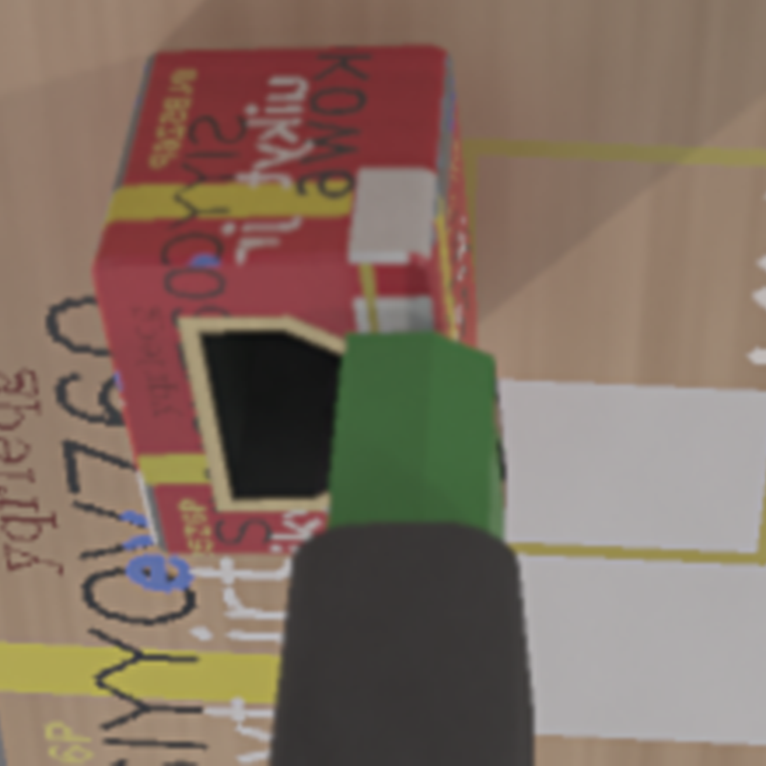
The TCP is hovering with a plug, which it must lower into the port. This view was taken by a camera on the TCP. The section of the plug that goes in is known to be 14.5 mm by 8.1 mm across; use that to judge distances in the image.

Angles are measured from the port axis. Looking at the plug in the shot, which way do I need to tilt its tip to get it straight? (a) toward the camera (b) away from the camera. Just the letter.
b

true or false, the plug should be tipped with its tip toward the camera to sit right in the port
false

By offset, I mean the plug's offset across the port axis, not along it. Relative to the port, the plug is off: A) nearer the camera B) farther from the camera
A

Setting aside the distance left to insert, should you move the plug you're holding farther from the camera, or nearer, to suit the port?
Farther

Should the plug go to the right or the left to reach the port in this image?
The left

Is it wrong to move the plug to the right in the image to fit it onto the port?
Yes

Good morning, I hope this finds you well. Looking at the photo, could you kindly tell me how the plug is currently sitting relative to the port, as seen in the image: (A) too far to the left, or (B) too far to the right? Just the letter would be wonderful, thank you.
B
